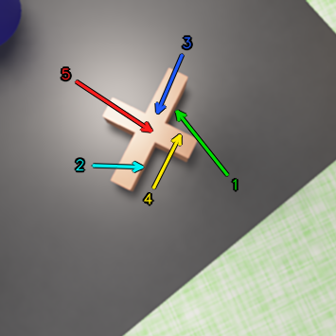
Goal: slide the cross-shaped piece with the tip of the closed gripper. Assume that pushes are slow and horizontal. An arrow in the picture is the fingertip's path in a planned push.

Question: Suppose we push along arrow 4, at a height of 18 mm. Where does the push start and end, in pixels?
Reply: From (153, 187) to (179, 135)

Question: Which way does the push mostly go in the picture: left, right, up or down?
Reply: up

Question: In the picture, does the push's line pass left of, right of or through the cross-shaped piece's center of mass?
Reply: Right of it

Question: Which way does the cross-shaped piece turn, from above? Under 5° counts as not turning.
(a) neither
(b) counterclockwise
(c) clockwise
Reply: b
